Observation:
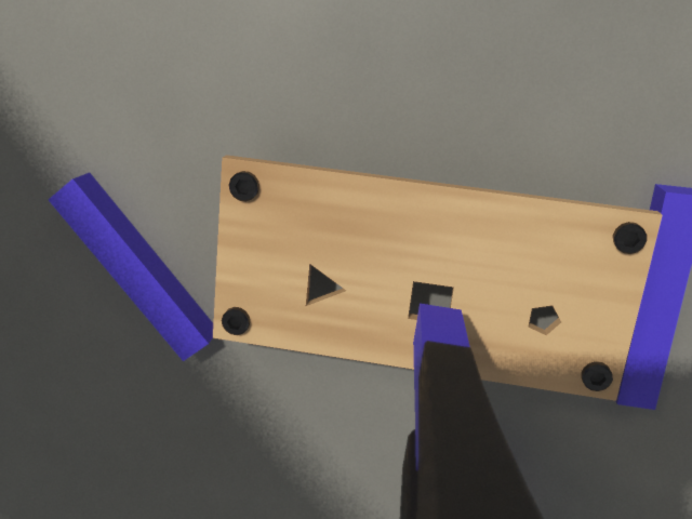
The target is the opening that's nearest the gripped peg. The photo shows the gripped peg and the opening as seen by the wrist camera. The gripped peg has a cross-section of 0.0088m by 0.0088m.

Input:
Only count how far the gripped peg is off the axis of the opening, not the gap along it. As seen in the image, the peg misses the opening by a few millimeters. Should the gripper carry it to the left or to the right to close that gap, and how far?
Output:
To the left, 1.7 mm
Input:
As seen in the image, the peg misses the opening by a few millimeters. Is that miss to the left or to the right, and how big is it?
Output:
To the right, 1.7 mm
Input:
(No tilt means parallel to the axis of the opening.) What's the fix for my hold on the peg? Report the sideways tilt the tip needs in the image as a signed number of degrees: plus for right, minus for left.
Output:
3°
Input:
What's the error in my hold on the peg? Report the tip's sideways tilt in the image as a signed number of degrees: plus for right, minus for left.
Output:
-3°
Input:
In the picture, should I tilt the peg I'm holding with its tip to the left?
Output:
No
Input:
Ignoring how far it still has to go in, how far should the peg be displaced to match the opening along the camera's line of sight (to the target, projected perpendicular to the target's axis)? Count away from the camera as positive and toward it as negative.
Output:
-1.8 mm
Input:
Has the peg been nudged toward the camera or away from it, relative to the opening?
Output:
Away from it
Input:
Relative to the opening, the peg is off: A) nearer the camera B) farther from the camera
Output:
B
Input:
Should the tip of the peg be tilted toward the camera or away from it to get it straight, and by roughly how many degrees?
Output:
Toward the camera, 3°
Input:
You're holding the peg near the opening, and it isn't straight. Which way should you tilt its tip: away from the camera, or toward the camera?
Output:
toward
